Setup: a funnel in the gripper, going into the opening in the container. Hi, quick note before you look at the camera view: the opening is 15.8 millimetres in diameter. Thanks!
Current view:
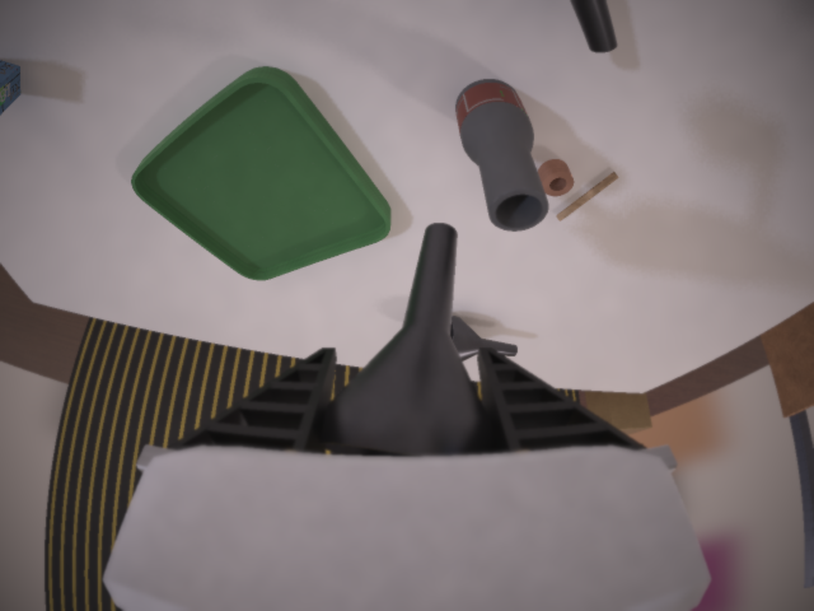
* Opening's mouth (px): (519, 211)
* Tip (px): (441, 233)
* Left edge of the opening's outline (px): (495, 215)
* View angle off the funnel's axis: 49°
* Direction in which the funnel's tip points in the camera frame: [0.17, -0.86, 0.49]
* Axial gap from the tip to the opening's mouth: 1.6 mm
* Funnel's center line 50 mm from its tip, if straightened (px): (449, 378)
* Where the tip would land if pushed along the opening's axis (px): (440, 230)

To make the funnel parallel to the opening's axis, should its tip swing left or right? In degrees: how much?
Left, 9°

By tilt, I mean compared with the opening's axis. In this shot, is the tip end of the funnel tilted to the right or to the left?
It's tilted to the right.

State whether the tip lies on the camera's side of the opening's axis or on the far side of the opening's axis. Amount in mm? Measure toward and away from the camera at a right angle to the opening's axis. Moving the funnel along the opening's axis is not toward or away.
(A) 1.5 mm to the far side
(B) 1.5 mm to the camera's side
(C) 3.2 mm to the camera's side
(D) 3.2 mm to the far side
D
